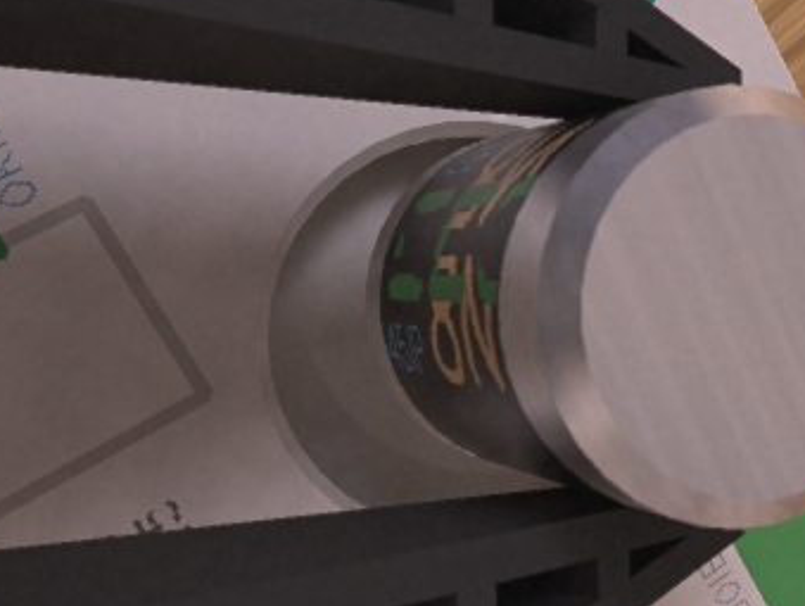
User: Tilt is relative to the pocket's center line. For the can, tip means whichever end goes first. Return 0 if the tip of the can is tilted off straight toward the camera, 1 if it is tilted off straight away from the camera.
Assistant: 0

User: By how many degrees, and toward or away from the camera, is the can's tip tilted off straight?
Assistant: 2 degrees, toward the camera.

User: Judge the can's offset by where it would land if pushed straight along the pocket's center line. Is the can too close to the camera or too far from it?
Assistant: Too far

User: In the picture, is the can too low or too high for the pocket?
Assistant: It's too high in the picture.
